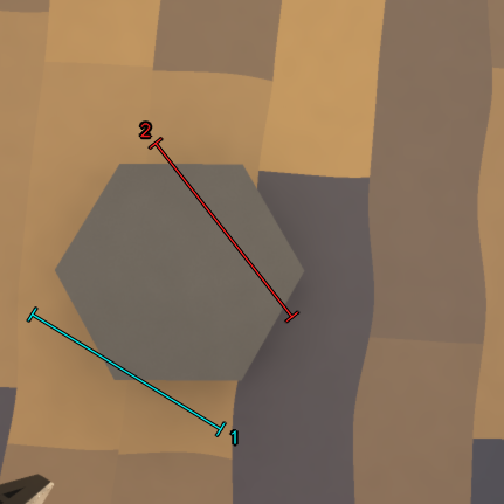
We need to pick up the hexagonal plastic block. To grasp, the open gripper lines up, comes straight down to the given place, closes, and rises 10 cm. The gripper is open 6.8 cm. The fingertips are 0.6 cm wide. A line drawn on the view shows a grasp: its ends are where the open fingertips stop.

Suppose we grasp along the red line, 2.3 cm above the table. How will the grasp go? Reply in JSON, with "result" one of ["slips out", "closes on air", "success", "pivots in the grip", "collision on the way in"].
{"result": "closes on air"}
